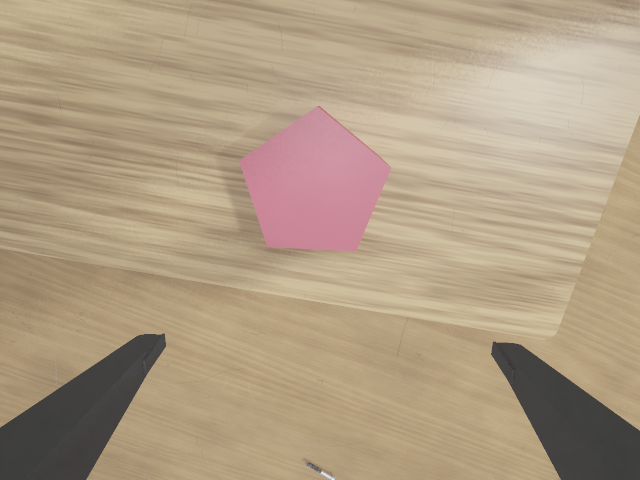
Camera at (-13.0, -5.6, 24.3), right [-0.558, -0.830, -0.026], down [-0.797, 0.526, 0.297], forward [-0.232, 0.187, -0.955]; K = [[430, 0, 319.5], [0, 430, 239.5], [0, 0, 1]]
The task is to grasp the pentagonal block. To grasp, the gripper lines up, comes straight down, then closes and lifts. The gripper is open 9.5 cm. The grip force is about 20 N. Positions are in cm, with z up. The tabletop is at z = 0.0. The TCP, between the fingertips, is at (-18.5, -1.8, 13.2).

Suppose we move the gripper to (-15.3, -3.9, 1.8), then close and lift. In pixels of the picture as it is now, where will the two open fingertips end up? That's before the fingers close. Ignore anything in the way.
(238, 162) and (421, 165)

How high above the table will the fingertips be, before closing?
1.8 cm

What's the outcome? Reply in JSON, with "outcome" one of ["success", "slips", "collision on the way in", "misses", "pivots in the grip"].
{"outcome": "success"}

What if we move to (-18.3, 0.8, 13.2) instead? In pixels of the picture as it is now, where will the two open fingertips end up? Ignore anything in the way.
(97, 375) and (409, 383)

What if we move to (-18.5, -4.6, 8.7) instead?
(266, 242) and (516, 247)
